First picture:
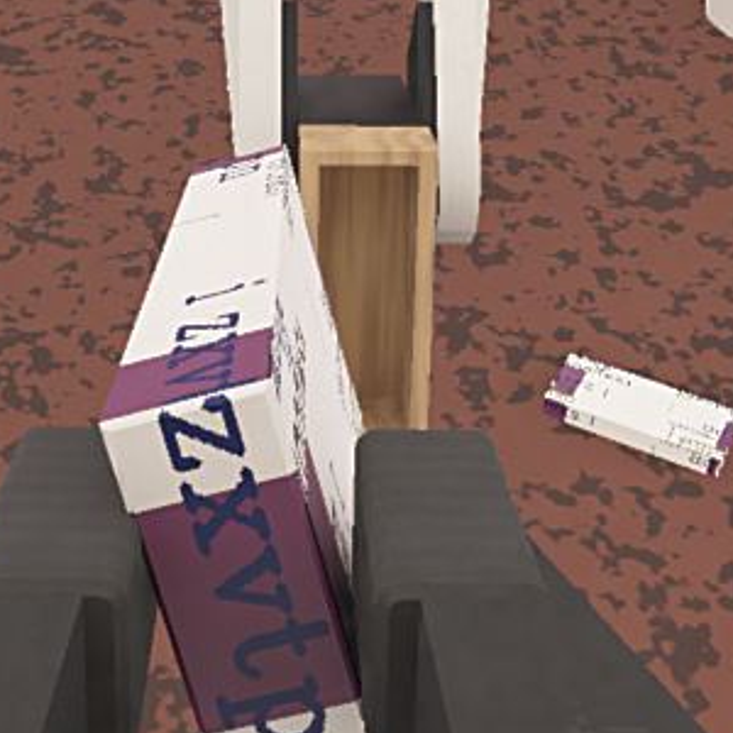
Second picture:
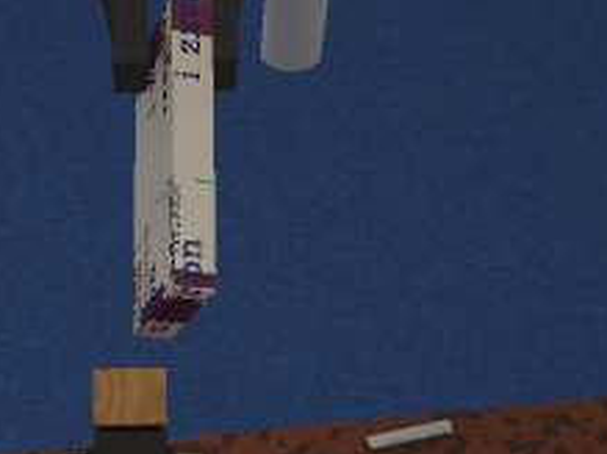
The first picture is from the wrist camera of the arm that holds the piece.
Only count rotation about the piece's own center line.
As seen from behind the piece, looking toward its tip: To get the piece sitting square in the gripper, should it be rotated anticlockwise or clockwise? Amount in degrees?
clockwise, 16.0°
